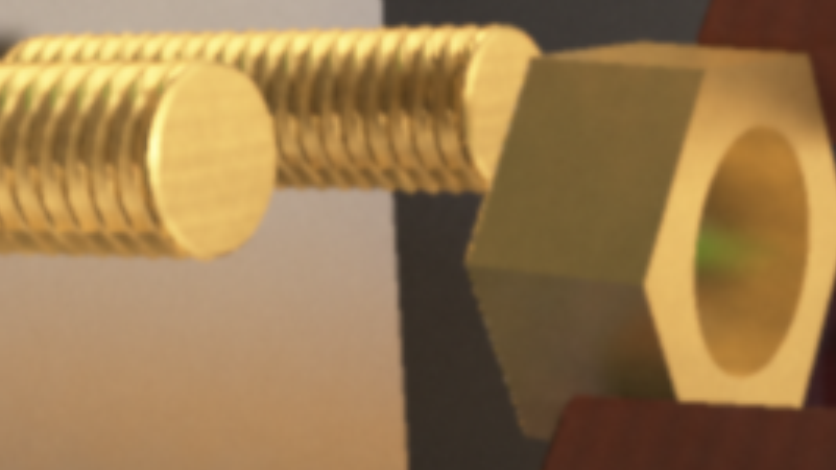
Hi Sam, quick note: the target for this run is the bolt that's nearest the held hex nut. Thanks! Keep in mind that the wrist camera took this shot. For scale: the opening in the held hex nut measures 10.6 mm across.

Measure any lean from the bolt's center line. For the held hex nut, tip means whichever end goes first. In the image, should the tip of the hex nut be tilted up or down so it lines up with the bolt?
down
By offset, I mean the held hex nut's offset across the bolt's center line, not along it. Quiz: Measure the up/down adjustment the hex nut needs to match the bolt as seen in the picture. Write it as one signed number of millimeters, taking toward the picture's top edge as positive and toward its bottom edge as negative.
+3.1 mm
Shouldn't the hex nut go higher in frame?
Yes
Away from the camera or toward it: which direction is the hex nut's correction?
Away from the camera.
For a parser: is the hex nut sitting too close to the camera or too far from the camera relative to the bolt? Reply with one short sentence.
It is too close to the camera.
